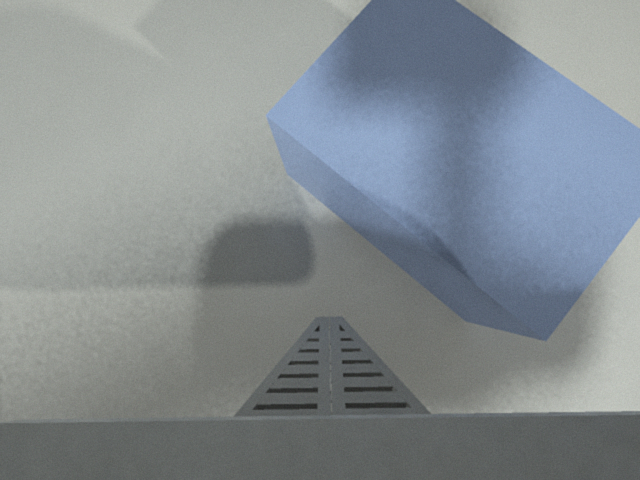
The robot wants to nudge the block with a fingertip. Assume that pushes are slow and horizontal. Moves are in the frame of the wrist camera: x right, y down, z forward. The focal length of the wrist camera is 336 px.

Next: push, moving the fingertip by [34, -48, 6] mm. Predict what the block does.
It slides along with almost no turn.

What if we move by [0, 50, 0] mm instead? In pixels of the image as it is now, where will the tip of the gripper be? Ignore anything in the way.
[329, 471]
